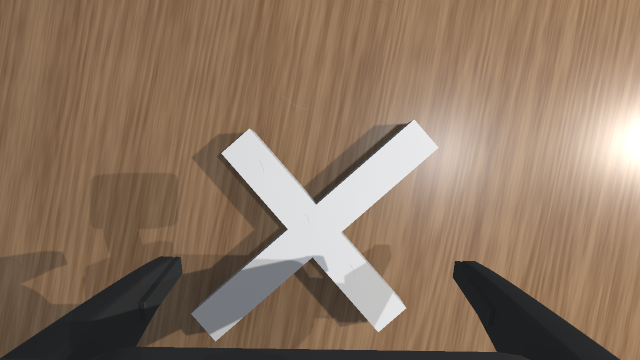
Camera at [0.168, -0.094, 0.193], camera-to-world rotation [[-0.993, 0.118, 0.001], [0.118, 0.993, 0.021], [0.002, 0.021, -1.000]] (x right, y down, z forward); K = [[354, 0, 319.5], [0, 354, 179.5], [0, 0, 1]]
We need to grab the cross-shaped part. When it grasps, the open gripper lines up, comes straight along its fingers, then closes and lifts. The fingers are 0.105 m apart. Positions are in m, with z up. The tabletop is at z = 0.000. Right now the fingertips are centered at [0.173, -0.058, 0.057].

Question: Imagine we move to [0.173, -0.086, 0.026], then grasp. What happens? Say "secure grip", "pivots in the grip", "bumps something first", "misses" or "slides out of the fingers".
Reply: misses
